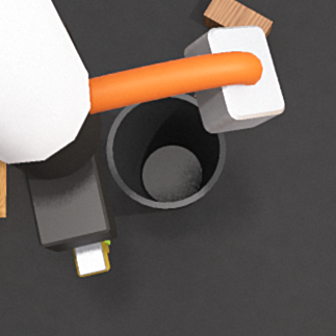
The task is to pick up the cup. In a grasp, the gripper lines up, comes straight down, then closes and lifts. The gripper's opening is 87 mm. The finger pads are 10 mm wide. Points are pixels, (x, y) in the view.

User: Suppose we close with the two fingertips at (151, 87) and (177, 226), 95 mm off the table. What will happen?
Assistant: It's held firmly, and lifts cleanly.
